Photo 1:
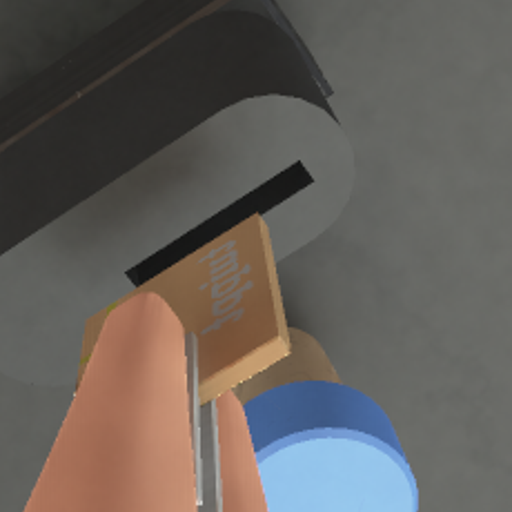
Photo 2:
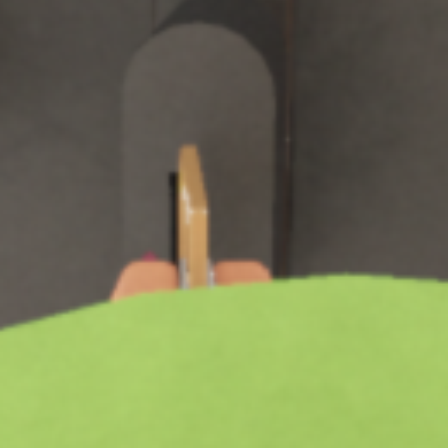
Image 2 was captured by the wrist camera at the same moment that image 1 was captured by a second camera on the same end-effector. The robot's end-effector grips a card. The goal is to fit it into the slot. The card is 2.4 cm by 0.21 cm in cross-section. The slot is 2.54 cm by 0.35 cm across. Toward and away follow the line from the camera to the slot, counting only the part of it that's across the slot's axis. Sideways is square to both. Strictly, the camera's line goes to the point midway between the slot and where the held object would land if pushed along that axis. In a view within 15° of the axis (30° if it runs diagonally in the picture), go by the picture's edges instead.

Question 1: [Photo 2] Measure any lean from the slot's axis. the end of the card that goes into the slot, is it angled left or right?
left
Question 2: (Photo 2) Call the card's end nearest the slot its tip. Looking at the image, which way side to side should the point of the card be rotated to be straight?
Right
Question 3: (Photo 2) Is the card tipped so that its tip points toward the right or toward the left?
Its tip points toward the left.
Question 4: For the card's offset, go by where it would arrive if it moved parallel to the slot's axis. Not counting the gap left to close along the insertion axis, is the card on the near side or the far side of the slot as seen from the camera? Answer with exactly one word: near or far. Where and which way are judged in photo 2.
near
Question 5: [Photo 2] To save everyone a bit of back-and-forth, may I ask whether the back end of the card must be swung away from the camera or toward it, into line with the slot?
Away
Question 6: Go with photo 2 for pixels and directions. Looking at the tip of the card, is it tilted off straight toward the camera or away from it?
Away
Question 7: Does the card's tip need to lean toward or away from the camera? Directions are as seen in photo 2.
It needs to lean toward the camera.
